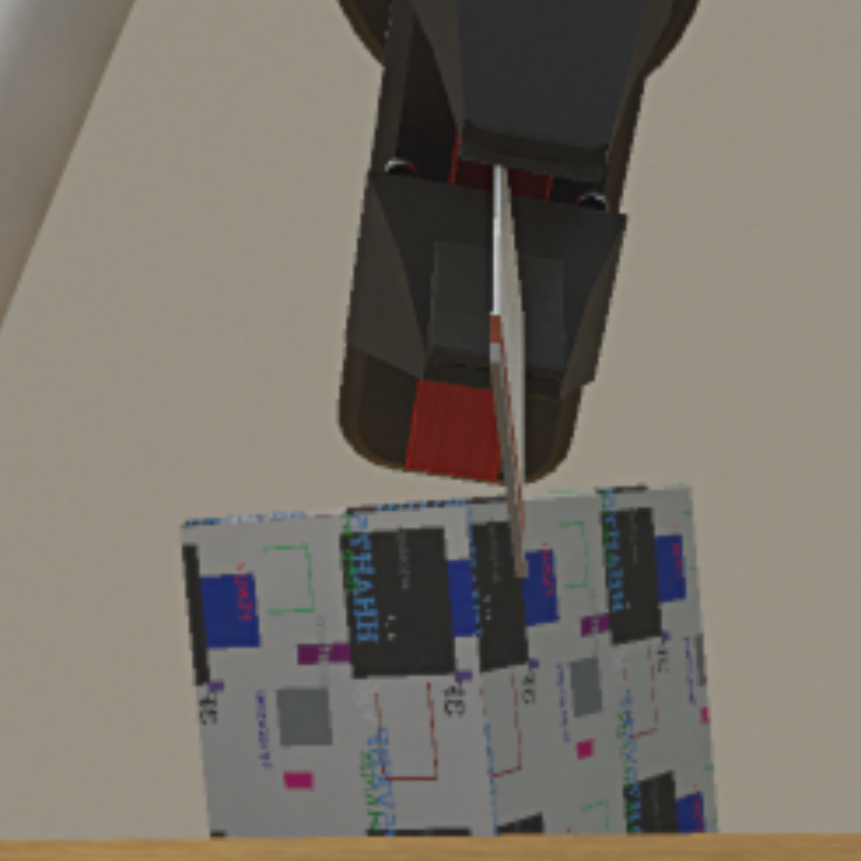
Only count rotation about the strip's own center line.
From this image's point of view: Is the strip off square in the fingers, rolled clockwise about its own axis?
no

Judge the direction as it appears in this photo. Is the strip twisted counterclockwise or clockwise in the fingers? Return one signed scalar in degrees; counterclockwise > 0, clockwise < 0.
14.9

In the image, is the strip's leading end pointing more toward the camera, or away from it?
toward

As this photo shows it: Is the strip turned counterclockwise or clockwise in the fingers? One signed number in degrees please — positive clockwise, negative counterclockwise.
-14.9
